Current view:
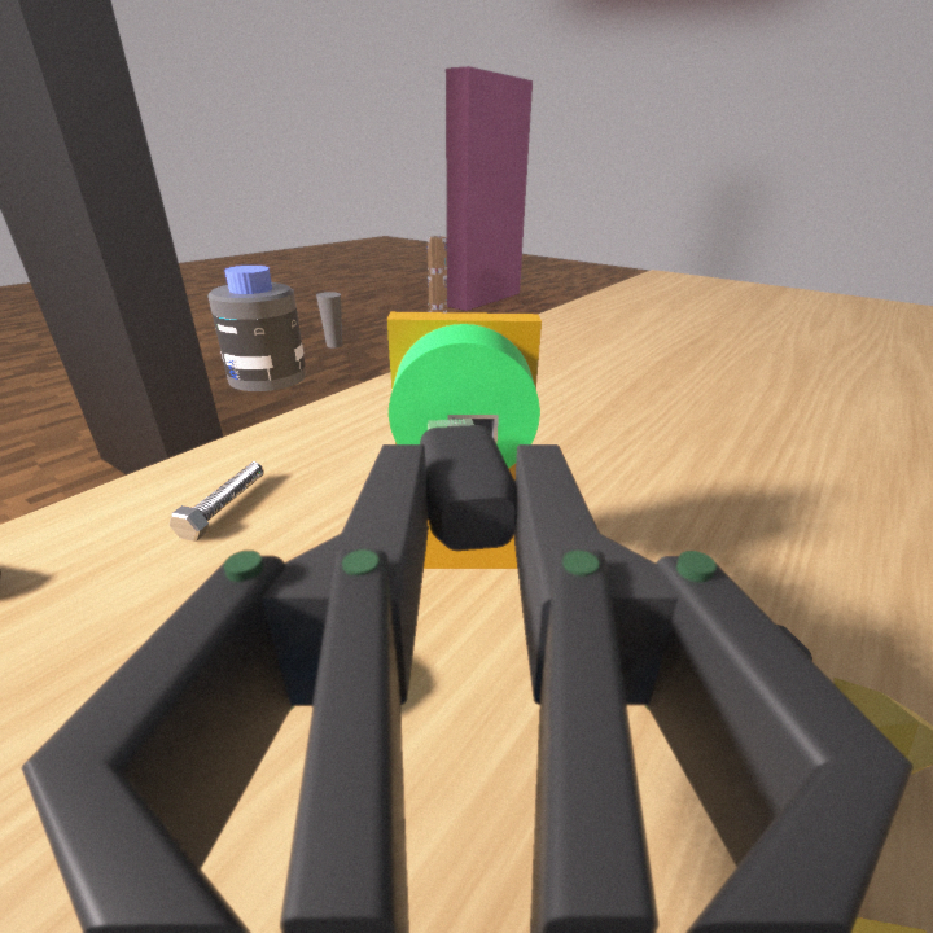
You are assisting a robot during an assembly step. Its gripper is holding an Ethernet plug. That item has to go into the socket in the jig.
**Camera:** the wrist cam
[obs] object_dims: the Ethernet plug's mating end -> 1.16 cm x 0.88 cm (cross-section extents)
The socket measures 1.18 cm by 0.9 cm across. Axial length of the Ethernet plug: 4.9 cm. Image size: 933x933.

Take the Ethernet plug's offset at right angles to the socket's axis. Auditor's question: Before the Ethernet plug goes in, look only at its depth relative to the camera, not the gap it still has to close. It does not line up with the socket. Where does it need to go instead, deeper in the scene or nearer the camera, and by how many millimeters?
Deeper in the scene, 2.0 mm
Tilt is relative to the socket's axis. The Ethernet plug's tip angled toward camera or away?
away
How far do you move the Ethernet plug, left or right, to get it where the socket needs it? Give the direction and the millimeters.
6.3 mm right
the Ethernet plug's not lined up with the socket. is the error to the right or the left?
to the left
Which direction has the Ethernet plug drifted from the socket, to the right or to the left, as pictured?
It has drifted to the left.
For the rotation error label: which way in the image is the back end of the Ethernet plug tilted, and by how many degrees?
Right, 7°
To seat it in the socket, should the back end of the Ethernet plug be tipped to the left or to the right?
left
